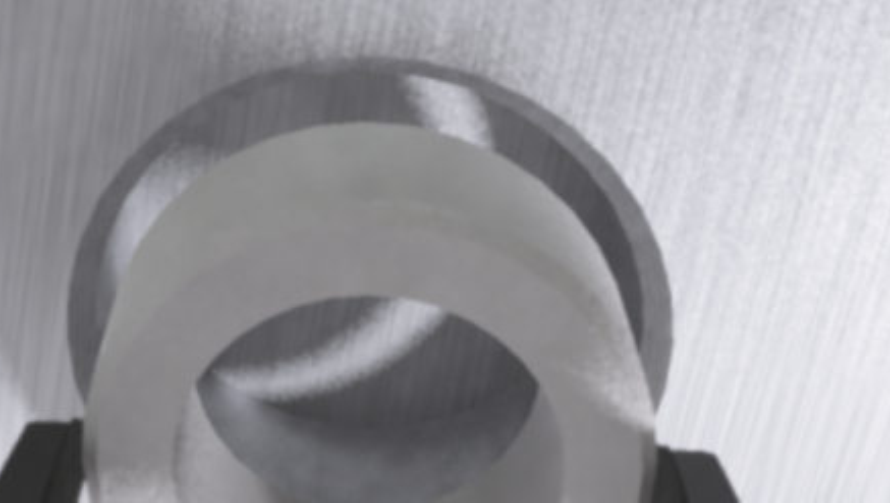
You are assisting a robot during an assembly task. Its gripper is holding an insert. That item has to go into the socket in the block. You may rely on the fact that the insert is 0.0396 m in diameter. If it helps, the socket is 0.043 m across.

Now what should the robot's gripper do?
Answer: It's lined up and straight, so slide it straight in.
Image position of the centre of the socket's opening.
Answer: (366, 339)
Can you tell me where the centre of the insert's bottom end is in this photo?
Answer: (366, 362)
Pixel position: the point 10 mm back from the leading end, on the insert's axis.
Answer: (367, 434)
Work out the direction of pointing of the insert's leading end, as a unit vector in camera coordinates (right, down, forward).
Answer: [0.04, -0.32, 0.95]
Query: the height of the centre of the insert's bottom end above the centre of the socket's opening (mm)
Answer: 2.2 mm
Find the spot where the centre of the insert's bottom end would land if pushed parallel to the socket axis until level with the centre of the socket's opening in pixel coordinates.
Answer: (366, 346)
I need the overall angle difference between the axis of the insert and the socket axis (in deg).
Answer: 1°
